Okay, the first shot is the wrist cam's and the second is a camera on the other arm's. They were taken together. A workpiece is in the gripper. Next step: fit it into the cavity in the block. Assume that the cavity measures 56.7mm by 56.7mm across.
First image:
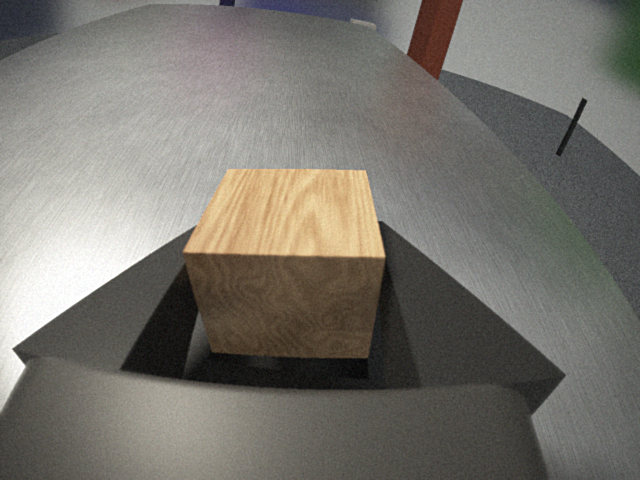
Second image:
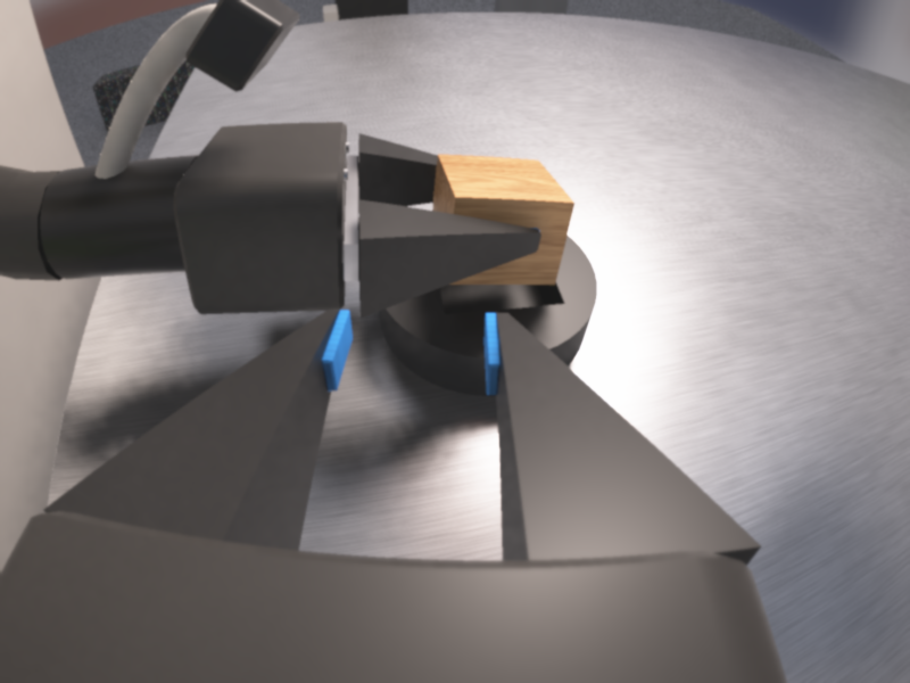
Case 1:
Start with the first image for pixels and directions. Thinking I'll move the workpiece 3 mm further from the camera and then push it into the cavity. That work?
Not yet. Swing the workpiece's back end 10° to the right and 5° nearer to the camera, pivoting on its bottom. Then make that move, and push it straight in.
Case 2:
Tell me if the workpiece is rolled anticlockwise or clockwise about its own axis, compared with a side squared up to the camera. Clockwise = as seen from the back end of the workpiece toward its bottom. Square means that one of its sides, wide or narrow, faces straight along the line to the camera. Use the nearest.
clockwise
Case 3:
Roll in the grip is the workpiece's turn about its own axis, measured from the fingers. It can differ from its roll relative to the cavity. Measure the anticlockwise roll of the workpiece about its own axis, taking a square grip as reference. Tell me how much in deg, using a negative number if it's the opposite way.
0
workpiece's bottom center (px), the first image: [293, 301]
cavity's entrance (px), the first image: [295, 307]
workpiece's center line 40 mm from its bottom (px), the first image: [289, 208]
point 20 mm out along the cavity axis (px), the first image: [302, 273]
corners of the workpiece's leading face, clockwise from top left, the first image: [239, 257], [358, 260], [367, 358], [212, 352]
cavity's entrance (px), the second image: [494, 267]
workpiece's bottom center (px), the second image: [489, 255]
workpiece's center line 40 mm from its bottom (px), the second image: [501, 179]
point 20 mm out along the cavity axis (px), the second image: [497, 235]
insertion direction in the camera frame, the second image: [-0.03, 0.64, 0.77]
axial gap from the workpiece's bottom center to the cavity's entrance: 7 mm
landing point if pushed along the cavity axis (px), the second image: [488, 266]
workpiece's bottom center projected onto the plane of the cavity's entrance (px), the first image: [291, 312]
